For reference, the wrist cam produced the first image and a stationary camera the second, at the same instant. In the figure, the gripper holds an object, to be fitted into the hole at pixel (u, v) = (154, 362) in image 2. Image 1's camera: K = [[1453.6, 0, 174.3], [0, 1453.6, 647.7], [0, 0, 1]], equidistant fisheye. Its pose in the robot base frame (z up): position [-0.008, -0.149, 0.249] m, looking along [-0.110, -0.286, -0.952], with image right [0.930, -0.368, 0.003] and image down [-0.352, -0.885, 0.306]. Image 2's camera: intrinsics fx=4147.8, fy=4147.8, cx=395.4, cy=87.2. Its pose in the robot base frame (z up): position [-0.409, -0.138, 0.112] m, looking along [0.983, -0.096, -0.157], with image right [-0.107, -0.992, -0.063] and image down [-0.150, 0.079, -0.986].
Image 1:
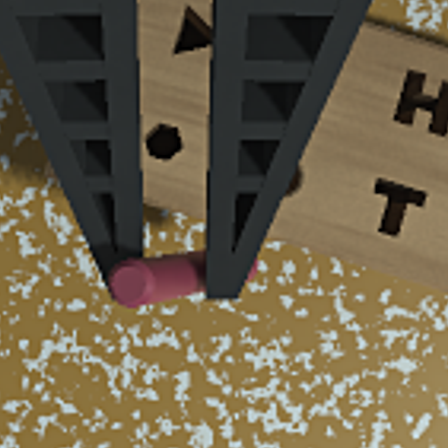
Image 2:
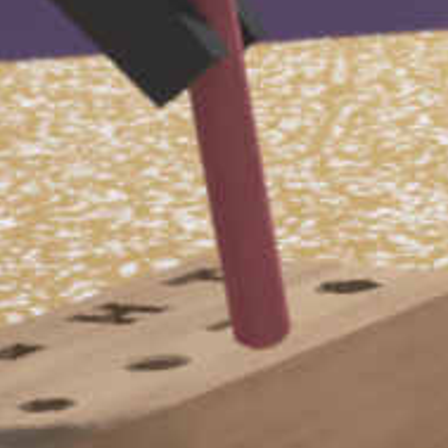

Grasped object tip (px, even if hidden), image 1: [241, 264]
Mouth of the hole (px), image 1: [280, 175]
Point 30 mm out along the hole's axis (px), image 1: [296, 172]
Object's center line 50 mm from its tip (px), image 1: [133, 283]
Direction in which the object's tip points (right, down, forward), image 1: [0.30, -0.29, 0.91]
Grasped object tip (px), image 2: [263, 338]
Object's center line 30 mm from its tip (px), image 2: [216, 73]
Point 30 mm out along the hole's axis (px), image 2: [132, 75]
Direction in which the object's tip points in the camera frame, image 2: [0.14, 0.89, 0.44]
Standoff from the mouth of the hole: 4 mm
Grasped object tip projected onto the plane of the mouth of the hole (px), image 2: [266, 377]
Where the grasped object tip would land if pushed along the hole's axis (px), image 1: [239, 263]

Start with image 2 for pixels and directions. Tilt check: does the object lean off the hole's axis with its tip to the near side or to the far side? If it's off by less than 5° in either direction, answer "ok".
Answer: Far side

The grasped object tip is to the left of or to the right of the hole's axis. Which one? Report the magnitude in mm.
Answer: Right, 11 mm

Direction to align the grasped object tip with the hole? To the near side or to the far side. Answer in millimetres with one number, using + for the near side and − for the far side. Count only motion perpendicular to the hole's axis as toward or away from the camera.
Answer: -10

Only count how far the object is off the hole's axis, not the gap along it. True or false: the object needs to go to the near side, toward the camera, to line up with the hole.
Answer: False

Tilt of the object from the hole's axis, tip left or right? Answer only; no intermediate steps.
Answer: Right

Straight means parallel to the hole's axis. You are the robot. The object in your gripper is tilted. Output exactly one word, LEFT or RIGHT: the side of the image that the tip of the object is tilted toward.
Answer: RIGHT

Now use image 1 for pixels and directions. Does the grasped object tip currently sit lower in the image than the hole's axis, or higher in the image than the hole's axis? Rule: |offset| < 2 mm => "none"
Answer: Lower
